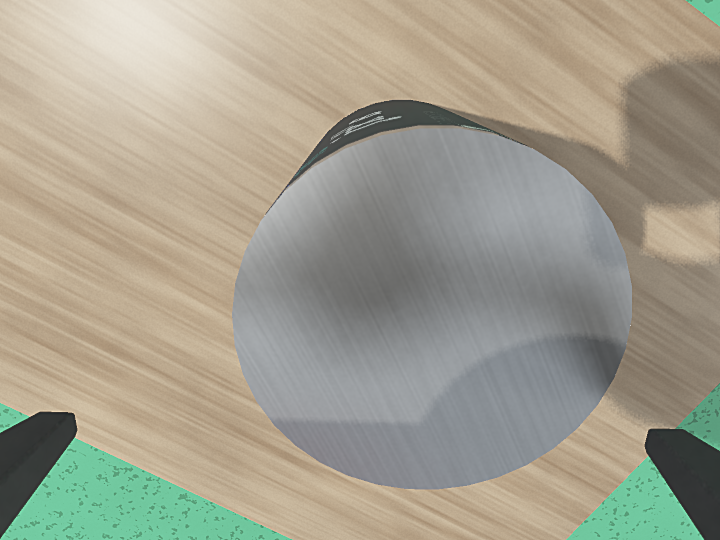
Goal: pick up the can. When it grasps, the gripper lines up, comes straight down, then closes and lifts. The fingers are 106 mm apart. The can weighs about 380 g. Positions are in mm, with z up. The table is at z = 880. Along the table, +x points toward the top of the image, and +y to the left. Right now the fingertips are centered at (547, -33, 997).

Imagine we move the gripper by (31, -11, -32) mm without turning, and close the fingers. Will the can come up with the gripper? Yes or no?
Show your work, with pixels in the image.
Open fingertips: (175, 220) and (653, 232)
Their height above the table: 85 mm
Way in: clear.
The fingers overlap it by 25 mm from their tips.
Width at the pads: 70 mm
Once gripped, the pads press on it about 15° from head-on.
Weight: about 380 g
Center of mass: (409, 244), 14 mm horizontally from the middle of where it's gripped
The pads can hold that.
Answer: Yes

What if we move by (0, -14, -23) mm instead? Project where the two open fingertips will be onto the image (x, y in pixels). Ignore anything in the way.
(190, 362) and (661, 374)

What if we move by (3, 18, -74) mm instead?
(139, 271) and (476, 279)
